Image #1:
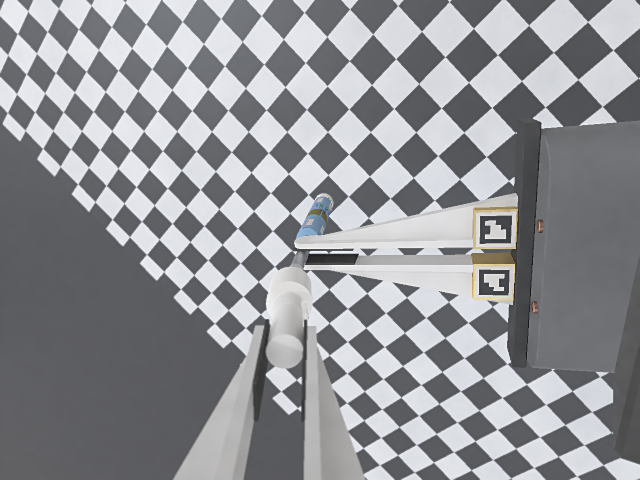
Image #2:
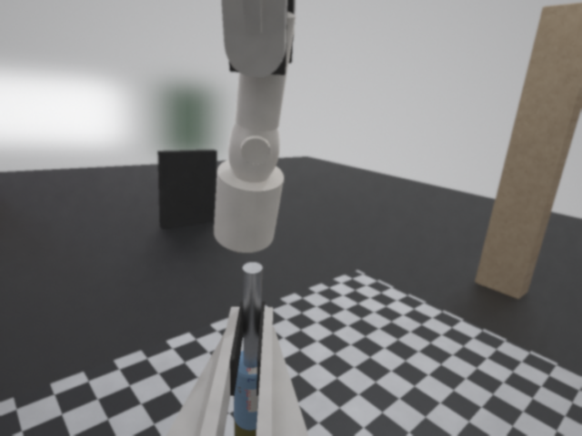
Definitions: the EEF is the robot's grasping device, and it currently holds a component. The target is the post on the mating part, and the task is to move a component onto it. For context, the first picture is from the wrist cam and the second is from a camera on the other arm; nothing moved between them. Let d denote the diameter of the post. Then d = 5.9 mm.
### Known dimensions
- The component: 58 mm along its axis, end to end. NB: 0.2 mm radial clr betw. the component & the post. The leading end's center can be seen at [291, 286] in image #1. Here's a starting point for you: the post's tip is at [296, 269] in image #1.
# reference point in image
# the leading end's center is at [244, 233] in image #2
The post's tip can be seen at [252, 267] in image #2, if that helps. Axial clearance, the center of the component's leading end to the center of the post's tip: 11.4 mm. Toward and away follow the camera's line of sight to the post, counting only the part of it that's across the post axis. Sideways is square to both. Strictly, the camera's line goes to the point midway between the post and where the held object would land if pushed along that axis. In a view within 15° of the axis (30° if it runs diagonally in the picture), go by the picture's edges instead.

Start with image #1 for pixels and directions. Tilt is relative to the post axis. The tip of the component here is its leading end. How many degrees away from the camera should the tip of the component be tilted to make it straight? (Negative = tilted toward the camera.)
-10°
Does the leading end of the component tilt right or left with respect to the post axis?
Left
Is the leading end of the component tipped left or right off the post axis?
Left
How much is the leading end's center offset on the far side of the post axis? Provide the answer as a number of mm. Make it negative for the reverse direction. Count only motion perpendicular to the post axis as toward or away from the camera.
2.6
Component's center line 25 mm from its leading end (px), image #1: [288, 308]
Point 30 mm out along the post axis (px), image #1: [282, 301]
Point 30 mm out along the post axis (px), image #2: [253, 174]
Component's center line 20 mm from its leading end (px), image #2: [251, 173]
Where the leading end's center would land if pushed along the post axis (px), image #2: [244, 266]
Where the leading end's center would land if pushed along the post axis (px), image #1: [295, 275]
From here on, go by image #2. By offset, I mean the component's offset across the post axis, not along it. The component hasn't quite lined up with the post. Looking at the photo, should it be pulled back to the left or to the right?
It should be pulled back to the right.
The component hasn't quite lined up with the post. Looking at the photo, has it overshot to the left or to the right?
It has overshot to the left.
